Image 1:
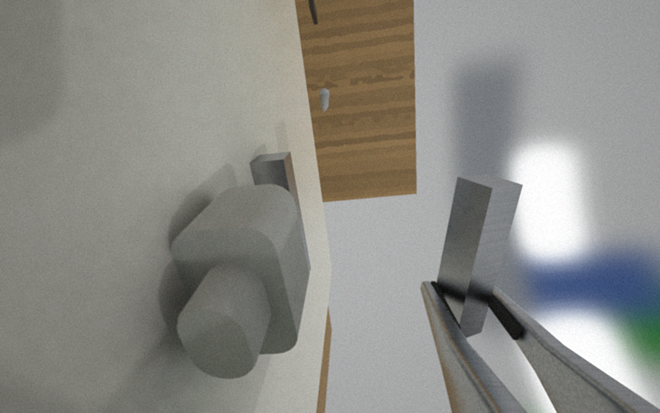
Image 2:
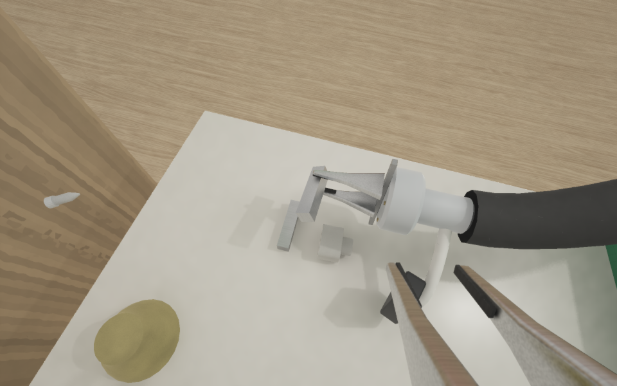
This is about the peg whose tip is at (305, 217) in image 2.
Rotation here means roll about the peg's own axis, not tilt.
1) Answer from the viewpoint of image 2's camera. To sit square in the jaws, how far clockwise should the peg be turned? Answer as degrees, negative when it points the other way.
+24
